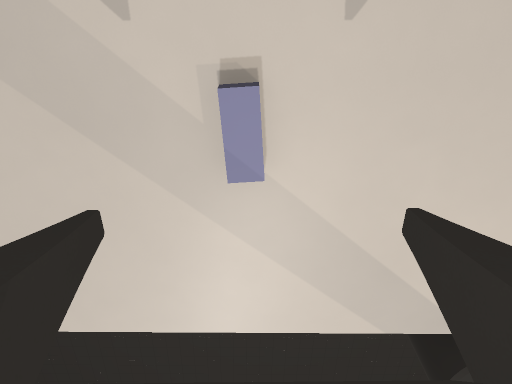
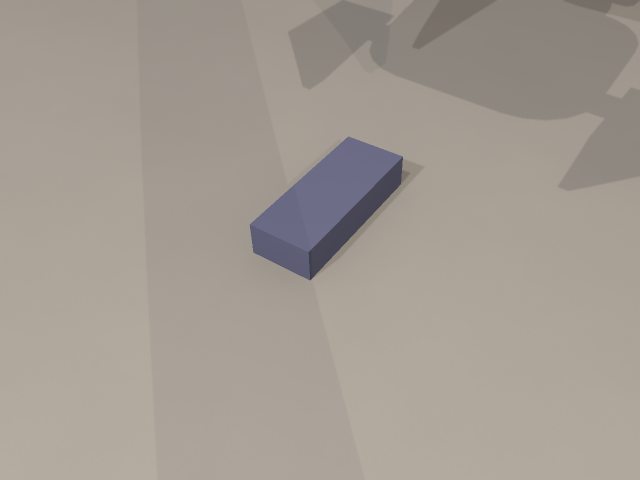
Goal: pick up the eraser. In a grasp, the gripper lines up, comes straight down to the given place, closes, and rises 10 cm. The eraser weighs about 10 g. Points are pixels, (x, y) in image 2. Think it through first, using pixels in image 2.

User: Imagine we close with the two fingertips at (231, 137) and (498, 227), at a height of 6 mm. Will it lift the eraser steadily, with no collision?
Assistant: Way in: clear.
The fingers overlap it by 5 mm from their tips.
Width at the pads: 21 mm
Once gripped, the pads press on it head-on.
Weight: about 10 g
Center of mass: (330, 202), 14 mm horizontally from the middle of where it's gripped
The pads can hold that.
Answer: Yes.
